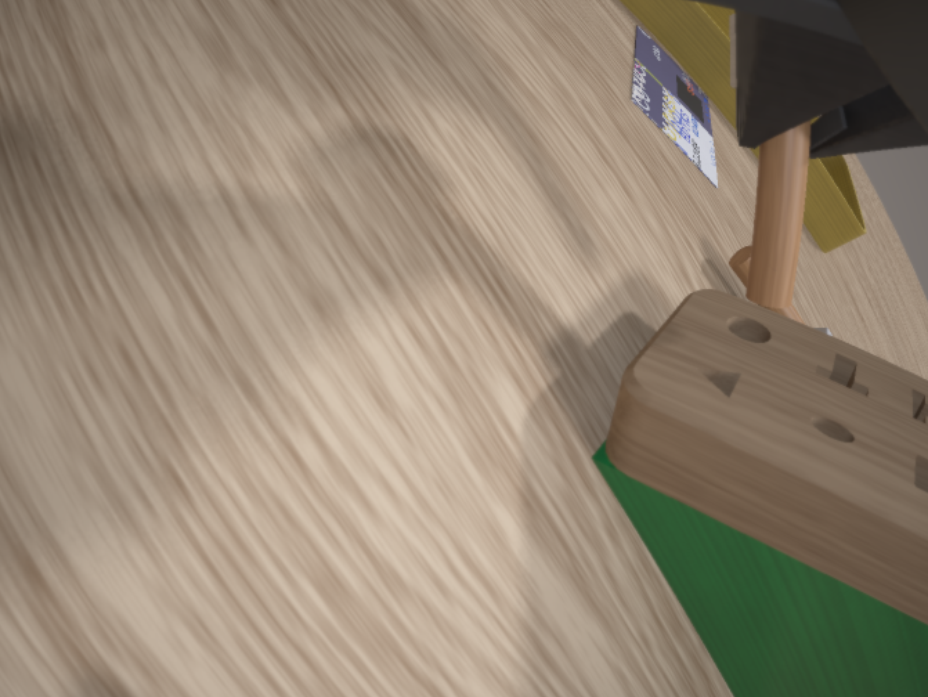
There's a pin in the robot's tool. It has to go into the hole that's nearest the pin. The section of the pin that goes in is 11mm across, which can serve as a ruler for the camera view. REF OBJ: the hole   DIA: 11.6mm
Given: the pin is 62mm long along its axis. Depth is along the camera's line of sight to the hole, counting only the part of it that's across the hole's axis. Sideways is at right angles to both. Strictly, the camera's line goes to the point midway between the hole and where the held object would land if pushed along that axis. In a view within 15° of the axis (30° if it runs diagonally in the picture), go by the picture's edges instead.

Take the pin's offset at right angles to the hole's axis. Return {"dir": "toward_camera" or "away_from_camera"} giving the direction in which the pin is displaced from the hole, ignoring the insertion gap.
{"dir": "toward_camera"}

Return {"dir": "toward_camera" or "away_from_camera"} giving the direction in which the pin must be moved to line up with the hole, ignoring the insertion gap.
{"dir": "away_from_camera"}

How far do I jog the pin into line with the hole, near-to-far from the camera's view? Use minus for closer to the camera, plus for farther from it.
+2.8 mm

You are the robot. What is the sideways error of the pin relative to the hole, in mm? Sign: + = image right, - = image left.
+2.3 mm

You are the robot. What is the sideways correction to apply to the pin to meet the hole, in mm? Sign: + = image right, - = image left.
-2.3 mm

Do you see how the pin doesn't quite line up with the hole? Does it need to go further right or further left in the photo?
It needs to go further left.

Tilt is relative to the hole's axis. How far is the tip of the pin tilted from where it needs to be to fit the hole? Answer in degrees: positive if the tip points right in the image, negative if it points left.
+9°

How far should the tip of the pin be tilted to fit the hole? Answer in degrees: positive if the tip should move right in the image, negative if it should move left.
-9°

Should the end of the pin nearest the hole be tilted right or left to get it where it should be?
left

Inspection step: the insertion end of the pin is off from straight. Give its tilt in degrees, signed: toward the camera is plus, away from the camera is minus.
6°

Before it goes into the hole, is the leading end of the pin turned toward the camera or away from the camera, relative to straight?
toward

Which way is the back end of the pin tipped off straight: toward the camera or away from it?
The back end is tipped away from the camera.
